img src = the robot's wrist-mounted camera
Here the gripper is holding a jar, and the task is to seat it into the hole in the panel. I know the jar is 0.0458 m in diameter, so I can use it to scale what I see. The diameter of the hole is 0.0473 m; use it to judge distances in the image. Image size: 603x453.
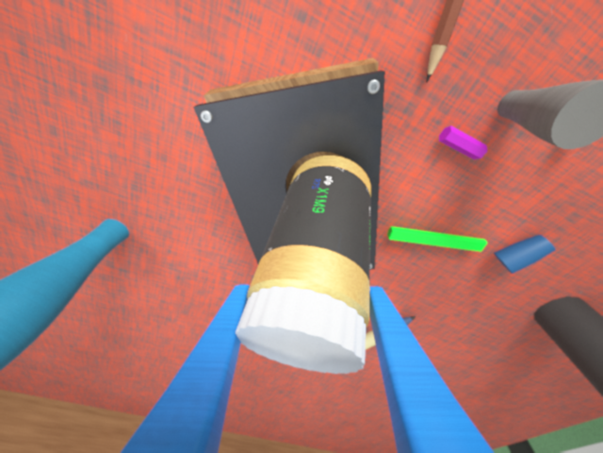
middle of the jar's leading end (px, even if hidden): x=330, y=188
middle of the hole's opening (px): x=321, y=187
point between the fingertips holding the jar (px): x=307, y=290
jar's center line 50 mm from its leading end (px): x=316, y=256
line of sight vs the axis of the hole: 29°
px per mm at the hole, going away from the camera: 1.4
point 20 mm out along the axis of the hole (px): x=322, y=204
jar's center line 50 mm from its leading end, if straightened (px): x=339, y=247
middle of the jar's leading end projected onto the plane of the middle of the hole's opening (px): x=329, y=179
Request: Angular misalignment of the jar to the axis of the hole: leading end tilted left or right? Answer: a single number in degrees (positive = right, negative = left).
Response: +12
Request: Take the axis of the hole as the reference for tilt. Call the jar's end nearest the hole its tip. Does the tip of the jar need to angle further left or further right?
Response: Further left
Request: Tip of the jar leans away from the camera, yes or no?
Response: No
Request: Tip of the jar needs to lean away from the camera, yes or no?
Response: Yes
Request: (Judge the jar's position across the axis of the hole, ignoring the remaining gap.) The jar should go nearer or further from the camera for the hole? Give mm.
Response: Further, 5.0 mm.
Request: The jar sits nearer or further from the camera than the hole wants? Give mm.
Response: Nearer, 5.0 mm.
